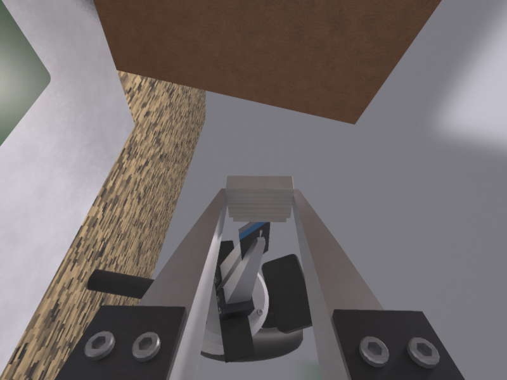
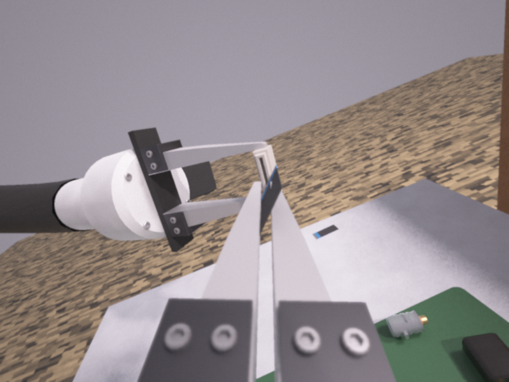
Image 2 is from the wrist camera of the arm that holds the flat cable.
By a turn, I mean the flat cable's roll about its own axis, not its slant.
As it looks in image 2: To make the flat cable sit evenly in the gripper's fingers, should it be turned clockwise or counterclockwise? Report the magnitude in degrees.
24° counterclockwise
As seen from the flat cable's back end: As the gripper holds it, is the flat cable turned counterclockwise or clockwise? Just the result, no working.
Clockwise
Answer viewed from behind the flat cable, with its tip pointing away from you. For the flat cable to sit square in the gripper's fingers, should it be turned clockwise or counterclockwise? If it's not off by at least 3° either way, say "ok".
Counterclockwise
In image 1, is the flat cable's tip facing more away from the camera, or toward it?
Toward
